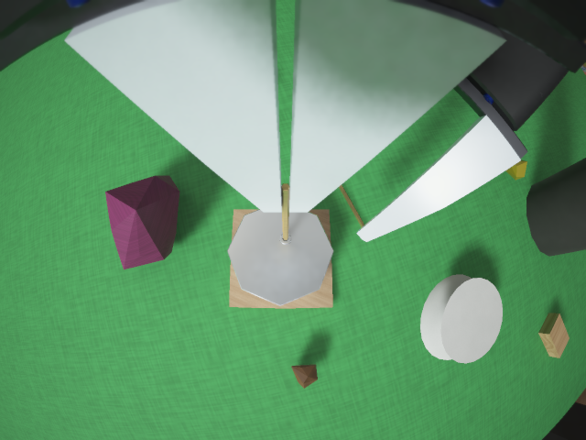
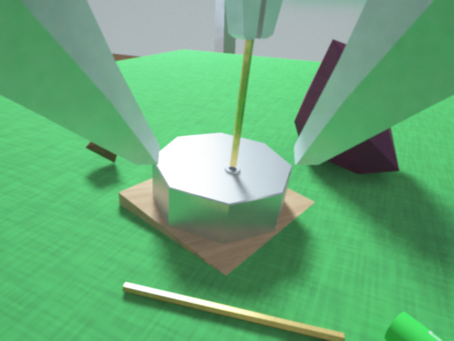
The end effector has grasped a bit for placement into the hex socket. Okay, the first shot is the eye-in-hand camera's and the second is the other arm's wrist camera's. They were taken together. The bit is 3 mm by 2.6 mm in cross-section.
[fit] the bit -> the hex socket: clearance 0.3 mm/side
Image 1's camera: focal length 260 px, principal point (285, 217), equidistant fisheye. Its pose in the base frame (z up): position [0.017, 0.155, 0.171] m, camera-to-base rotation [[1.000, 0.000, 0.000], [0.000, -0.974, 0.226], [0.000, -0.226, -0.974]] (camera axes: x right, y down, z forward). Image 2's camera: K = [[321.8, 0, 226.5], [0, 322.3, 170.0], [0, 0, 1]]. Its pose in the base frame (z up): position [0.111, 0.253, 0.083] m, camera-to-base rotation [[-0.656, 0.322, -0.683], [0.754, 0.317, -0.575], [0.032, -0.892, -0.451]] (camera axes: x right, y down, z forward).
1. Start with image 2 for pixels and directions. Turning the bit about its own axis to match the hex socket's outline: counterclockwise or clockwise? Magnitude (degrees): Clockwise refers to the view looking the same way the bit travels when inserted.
Hard to tell from this view: somewhere between 22° clockwise and 22° counterclockwise. A closer look or another angle would help.
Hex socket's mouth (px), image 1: (285, 238)
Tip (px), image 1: (285, 237)
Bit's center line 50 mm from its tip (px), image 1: (285, 206)
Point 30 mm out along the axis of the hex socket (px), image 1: (285, 222)
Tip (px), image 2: (233, 165)
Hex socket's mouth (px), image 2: (232, 168)
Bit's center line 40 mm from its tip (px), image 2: (246, 67)
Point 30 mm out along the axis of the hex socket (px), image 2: (242, 98)
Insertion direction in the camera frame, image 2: [-0.11, 0.86, 0.51]
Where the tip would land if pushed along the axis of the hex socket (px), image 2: (232, 168)
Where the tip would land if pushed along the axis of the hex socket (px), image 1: (285, 238)

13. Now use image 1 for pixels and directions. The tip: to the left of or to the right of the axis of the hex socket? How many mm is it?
0 mm
